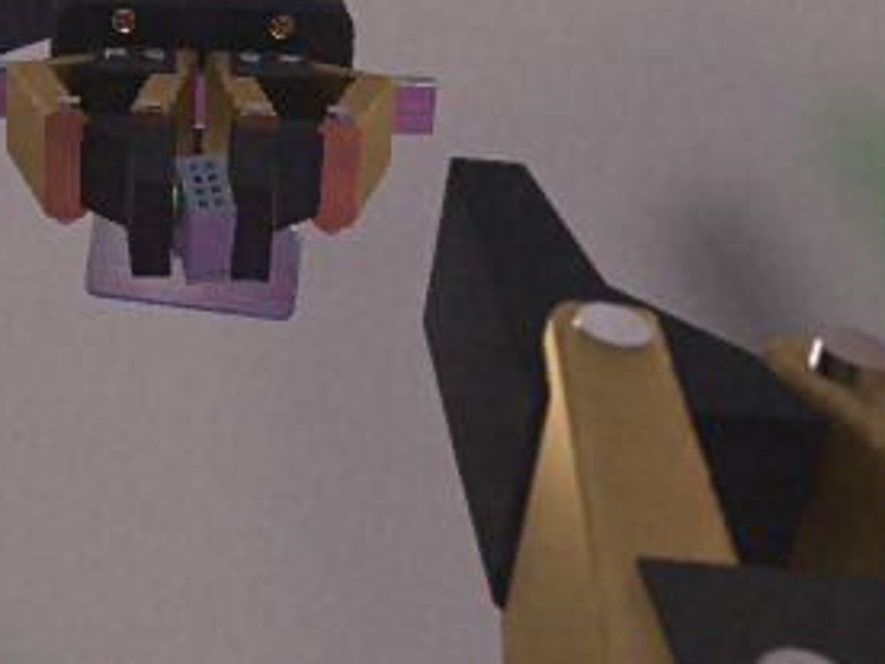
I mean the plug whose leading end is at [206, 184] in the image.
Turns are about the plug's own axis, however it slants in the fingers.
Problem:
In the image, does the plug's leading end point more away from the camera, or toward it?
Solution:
Toward

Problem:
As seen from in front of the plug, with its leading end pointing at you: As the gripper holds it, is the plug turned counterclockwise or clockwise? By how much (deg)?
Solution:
Counterclockwise, 11.8 deg

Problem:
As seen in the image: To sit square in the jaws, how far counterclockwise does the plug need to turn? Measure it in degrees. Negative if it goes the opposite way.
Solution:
-11.8

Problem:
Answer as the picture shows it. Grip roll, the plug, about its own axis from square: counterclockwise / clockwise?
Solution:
Counterclockwise

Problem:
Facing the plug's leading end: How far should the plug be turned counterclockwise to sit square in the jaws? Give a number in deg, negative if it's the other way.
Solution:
-11.8
